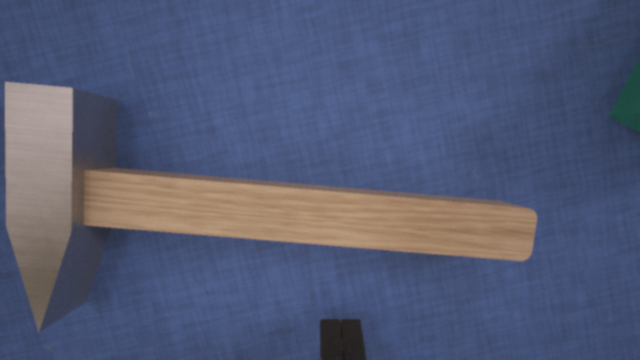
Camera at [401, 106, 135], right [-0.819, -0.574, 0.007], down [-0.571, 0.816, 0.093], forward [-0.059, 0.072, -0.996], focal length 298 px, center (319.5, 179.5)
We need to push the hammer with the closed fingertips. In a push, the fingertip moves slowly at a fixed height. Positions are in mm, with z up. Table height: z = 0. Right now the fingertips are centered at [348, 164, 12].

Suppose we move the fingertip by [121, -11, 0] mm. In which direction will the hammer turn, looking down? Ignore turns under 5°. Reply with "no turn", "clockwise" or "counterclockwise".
counterclockwise

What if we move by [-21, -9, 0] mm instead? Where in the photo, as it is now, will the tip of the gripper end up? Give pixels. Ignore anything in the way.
[390, 341]
